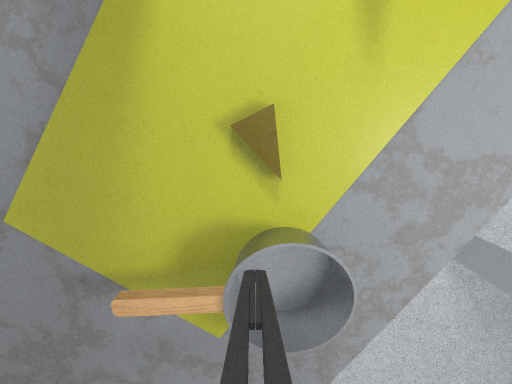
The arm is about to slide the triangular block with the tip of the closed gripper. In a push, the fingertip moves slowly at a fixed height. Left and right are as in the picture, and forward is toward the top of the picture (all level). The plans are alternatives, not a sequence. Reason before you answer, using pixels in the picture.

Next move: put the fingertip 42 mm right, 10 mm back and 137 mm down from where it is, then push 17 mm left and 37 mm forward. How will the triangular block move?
Center of mass: (261, 137)
Path: (291, 204) to (277, 172)
The line of the push goes through the center of mass.
That leaves almost no lever to turn it.
Answer: It slides along with almost no turn.

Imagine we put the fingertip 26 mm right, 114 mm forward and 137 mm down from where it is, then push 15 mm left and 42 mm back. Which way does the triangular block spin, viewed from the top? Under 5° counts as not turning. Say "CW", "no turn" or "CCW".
Center of mass: (261, 137)
Path: (280, 84) to (264, 129)
The line of the push goes through the center of mass.
That leaves almost no lever to turn it.
Answer: no turn

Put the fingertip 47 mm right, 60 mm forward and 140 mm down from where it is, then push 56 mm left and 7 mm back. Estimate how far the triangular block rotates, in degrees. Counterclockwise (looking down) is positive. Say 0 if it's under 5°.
Center of mass: (261, 137)
Path: (298, 140) to (246, 147)
Looking along the push, its line passes 8 mm left of the center of mass.
Pushing on the left turns it clockwise.
Answer: -54

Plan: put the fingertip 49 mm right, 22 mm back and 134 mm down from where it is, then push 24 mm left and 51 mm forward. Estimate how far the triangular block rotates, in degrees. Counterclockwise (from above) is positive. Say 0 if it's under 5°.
Center of mass: (261, 137)
Path: (297, 215) to (277, 171)
The line of the push goes through the center of mass.
That leaves almost no lever to turn it.
Answer: 0

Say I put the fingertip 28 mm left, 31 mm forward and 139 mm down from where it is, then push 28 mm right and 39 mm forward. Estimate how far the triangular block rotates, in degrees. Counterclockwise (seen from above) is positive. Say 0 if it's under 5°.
Center of mass: (261, 137)
Path: (228, 168) to (254, 130)
Looking along the push, its line passes 11 mm left of the center of mass.
Pushing on the left turns it clockwise.
Answer: -27

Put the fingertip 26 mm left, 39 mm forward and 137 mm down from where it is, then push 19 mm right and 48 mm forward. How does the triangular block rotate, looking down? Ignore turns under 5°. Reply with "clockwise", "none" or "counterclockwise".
Center of mass: (261, 137)
Path: (230, 161) to (247, 114)
Looking along the push, its line passes 23 mm left of the center of mass.
Pushing on the left turns it clockwise.
Answer: clockwise
